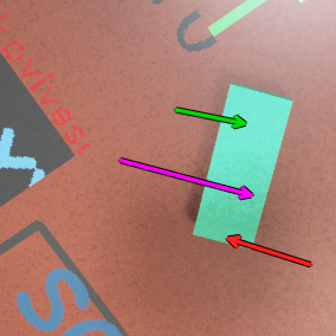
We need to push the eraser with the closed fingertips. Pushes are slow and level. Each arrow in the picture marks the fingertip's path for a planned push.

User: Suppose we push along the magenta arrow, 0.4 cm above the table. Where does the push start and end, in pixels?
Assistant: From (121, 160) to (250, 195)

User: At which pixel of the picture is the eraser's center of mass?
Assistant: (242, 166)

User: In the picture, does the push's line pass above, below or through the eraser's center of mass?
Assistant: Below it

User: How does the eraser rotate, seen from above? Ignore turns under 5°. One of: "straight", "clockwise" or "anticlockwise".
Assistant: anticlockwise
